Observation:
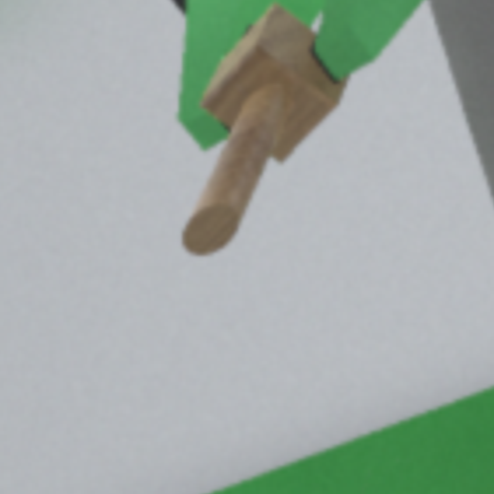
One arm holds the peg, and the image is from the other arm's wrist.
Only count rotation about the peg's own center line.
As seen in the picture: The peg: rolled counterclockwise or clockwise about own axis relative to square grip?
counterclockwise

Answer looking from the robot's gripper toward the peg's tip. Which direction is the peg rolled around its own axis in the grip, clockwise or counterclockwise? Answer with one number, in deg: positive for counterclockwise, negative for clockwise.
-18
